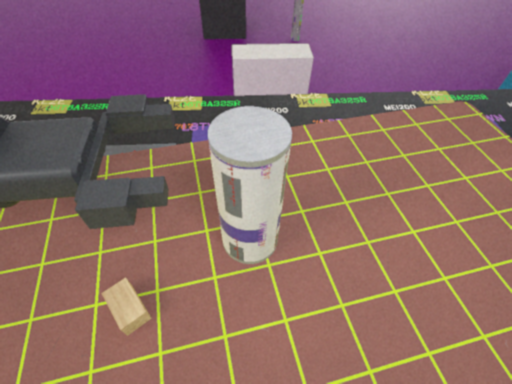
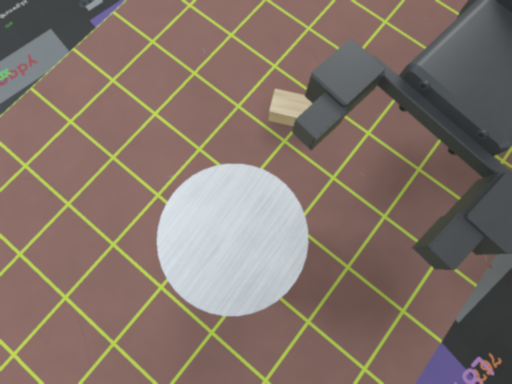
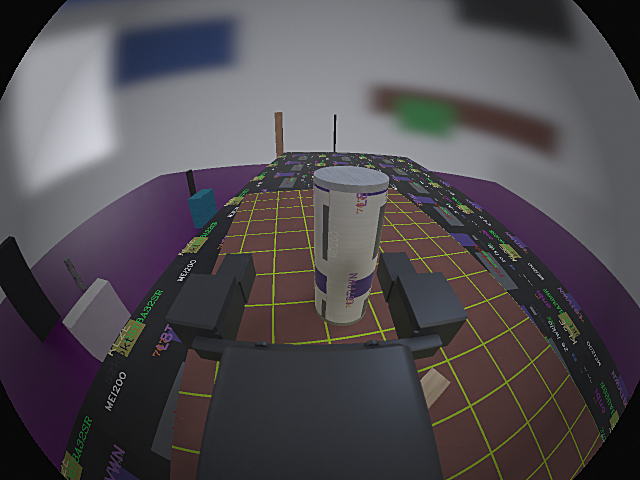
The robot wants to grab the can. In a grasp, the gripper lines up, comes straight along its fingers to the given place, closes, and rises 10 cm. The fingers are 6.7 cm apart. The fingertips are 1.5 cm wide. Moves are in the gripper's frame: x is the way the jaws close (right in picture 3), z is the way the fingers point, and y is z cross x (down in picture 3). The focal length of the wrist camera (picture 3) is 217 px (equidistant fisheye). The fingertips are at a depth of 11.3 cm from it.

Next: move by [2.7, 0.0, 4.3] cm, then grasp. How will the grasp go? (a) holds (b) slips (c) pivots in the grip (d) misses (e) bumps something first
b

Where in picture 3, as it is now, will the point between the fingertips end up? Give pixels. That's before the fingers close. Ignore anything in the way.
[354, 225]
